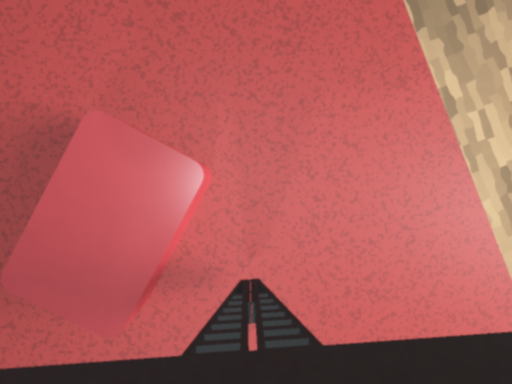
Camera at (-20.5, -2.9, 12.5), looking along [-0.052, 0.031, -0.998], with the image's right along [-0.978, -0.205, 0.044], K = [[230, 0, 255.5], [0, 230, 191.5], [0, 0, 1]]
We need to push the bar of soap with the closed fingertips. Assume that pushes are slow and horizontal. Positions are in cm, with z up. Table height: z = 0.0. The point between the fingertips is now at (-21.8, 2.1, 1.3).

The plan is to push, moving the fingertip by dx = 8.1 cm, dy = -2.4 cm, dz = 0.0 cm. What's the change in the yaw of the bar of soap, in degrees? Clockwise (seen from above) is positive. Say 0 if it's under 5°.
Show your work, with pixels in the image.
The push goes from (250, 287) to (93, 208).
In the image, it goes mostly left.
The center of mass is at (119, 221).
The push's line passes through the center of mass.
Pushing left, through the center of mass, slides it with almost no turn.
Answer: 0

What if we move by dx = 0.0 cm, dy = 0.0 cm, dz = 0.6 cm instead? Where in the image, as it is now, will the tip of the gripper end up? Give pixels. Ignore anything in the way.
(250, 293)

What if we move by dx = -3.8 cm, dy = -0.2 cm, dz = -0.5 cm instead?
(322, 293)
